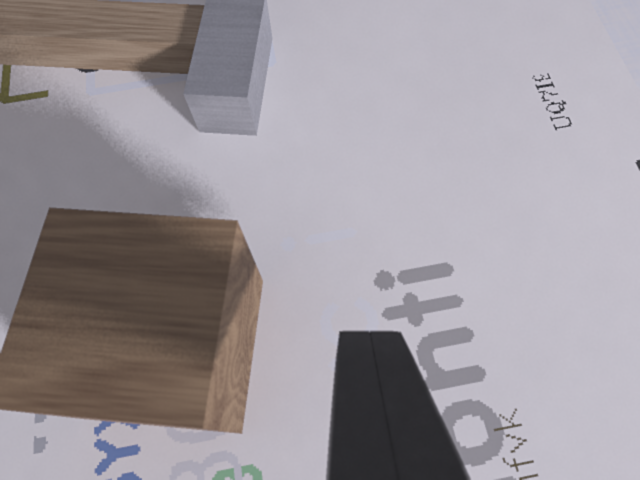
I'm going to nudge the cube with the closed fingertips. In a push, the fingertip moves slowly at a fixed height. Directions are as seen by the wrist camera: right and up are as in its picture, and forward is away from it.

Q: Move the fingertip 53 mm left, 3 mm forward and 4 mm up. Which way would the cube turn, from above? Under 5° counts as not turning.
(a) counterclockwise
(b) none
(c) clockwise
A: b

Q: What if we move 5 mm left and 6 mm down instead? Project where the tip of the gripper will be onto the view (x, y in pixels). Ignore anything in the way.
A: (347, 365)

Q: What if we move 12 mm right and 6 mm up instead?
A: (419, 310)

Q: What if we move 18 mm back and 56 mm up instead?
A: (378, 66)

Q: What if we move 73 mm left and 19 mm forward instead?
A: (91, 324)
